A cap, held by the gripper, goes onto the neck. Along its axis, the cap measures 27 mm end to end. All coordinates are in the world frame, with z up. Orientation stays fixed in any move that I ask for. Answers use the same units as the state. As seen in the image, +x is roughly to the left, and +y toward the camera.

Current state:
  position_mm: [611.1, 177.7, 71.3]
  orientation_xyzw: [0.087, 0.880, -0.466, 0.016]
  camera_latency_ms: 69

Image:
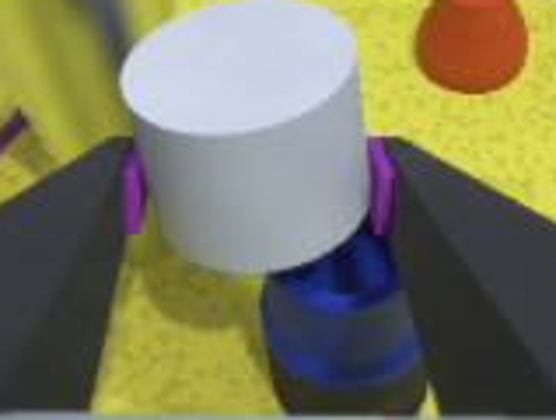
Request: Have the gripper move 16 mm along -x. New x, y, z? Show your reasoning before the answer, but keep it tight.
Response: Now at [611.1, 177.7, 71.3]
Move by [-16.0, 0.0, 0.0]
x: 611.1 - 16.0 = 595.1
y: 177.7 + 0.0 = 177.7
z: 71.3 + 0.0 = 71.3
So: [595.1, 177.7, 71.3]
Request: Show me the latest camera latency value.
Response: 69 ms
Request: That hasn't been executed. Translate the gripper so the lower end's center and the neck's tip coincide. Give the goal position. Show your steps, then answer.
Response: Now at [611.1, 177.7, 71.3]
Move by [-12.4, 0.9, -13.6]
x: 611.1 - 12.4 = 598.7
y: 177.7 + 0.9 = 178.6
z: 71.3 - 13.6 = 57.7
So: [598.7, 178.6, 57.7]
